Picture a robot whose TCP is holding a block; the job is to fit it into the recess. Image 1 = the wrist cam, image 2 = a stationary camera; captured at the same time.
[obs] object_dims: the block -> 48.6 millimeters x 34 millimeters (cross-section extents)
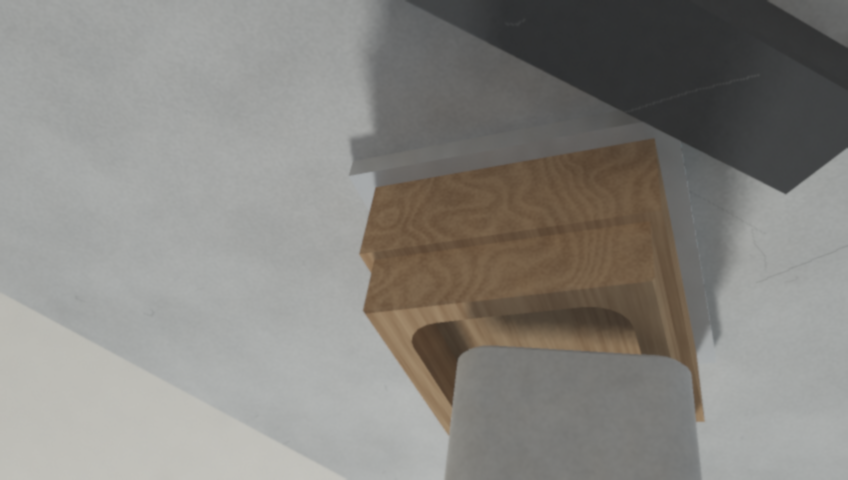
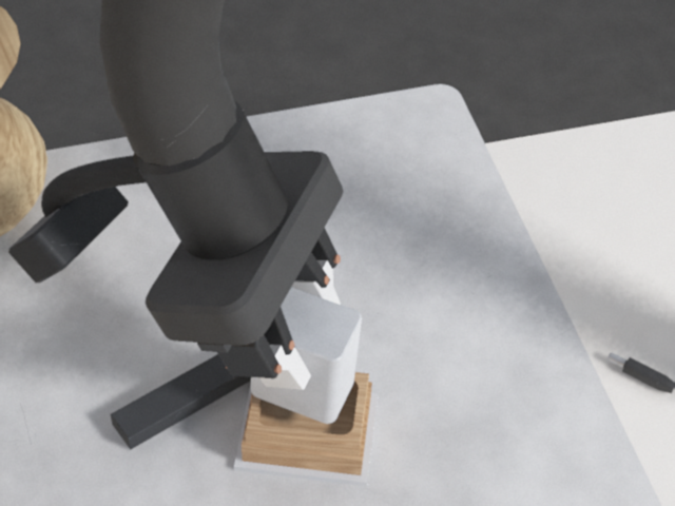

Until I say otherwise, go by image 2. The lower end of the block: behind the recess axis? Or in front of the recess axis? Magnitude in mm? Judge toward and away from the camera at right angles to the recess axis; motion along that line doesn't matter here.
4.9 mm behind

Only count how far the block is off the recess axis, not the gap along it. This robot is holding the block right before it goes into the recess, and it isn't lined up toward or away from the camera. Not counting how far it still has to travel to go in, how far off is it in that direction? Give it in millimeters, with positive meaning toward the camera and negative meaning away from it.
-4.9 mm

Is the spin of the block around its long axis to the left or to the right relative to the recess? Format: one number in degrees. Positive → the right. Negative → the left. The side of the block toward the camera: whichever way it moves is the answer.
-15.2

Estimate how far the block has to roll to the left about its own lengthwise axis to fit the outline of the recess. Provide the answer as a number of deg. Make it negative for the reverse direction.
-15.2

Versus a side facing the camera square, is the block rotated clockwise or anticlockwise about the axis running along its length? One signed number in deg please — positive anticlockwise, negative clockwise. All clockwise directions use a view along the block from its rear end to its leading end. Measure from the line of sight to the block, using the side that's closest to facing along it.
-19.9

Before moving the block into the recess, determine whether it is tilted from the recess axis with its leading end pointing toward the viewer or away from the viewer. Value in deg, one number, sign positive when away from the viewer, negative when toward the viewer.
0.8

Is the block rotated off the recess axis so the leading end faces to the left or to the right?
left
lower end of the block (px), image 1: (565, 423)
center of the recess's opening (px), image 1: (546, 398)
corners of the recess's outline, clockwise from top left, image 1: (399, 326), (626, 302), (671, 458), (489, 465)
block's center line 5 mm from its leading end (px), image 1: (565, 451)
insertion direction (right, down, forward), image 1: [0.13, -0.75, 0.65]
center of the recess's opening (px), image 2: (308, 401)
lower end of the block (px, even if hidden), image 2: (302, 386)
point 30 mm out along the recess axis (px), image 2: (309, 369)
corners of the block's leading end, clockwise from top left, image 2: (274, 348), (354, 378), (331, 425), (249, 394)
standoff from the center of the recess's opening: 7.4 mm
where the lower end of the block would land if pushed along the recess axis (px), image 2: (302, 393)
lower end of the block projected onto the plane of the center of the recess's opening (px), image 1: (566, 384)

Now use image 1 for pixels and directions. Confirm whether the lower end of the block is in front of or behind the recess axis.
in front
